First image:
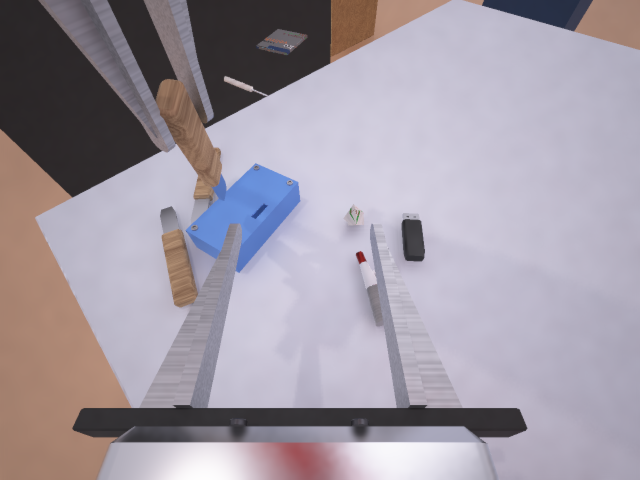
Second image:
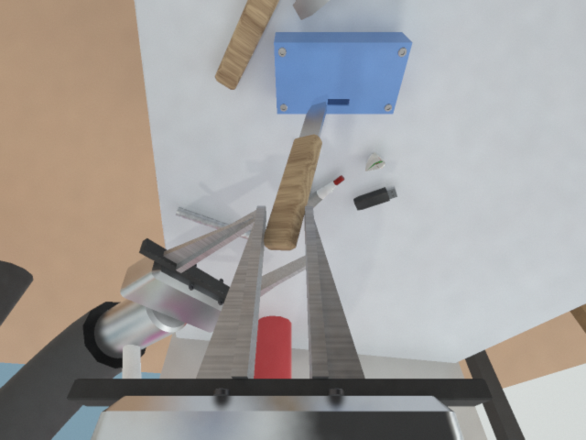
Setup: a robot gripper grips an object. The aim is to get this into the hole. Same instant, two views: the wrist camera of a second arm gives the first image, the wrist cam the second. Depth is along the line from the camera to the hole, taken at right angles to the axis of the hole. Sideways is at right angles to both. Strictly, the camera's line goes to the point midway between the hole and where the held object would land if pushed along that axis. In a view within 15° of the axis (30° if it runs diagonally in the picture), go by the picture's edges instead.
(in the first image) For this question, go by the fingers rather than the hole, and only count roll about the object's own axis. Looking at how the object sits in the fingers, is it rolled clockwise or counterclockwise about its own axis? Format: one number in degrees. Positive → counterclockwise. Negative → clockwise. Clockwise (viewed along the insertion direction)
29
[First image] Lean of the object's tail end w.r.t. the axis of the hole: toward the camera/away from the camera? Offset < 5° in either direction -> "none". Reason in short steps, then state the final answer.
If it were straight, the object would be seen about 46° from end-on
It's seen about 25° from end-on
Its tail end leans 46 - 25 = 21° toward the camera, so its tip points away from the camera
Answer: toward
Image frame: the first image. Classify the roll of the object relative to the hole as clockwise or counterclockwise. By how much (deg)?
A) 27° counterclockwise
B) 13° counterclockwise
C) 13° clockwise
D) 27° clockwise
A
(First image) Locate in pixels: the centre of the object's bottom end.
(224, 194)
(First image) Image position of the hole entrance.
(259, 210)
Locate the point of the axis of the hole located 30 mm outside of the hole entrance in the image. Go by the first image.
(252, 185)
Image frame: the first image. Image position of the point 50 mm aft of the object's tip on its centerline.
(205, 161)
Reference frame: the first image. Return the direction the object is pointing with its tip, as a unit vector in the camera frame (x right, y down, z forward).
[-0.07, 0.24, 0.97]
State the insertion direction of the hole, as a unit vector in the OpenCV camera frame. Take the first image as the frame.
[0.03, 0.55, 0.83]
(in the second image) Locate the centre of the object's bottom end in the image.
(318, 104)
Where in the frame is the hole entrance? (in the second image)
(338, 102)
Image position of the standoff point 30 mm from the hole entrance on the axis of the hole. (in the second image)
(343, 121)
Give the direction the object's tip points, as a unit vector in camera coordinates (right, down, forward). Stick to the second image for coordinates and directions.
[0.23, -0.87, 0.44]
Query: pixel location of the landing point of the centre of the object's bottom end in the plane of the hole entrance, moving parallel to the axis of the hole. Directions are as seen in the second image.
(316, 86)
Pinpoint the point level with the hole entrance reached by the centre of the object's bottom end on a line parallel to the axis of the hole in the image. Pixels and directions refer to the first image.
(235, 219)
